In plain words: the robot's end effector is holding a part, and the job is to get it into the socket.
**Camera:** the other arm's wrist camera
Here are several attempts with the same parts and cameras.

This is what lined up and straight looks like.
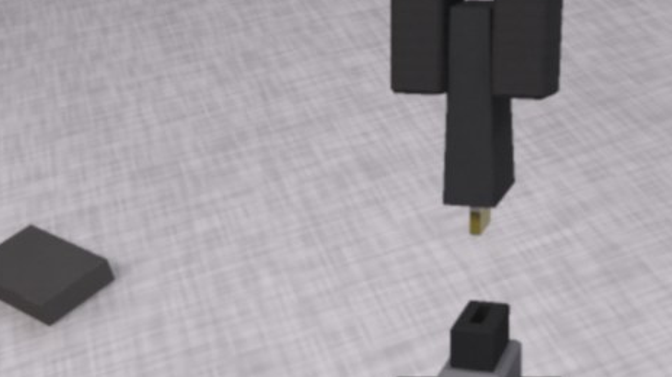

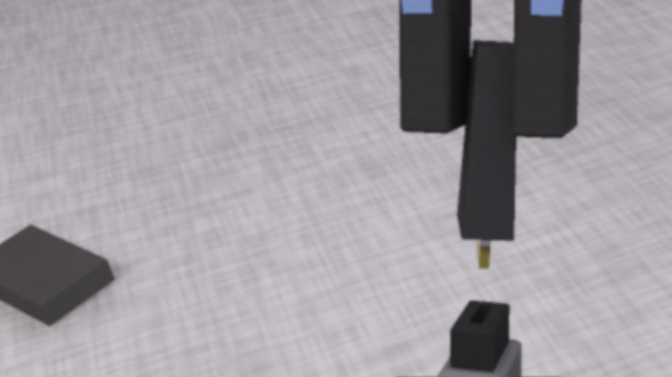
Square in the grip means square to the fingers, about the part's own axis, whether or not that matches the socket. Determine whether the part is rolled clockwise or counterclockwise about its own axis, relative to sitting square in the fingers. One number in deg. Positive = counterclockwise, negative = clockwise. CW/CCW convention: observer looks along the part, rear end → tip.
18
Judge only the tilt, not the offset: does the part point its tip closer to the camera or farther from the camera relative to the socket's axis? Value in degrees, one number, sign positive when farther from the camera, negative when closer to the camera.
-3
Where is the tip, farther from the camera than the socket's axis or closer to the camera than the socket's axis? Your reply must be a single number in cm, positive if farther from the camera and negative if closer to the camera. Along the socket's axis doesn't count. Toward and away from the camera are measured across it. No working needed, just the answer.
0.12
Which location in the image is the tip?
[482, 262]
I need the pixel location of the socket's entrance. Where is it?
[480, 314]
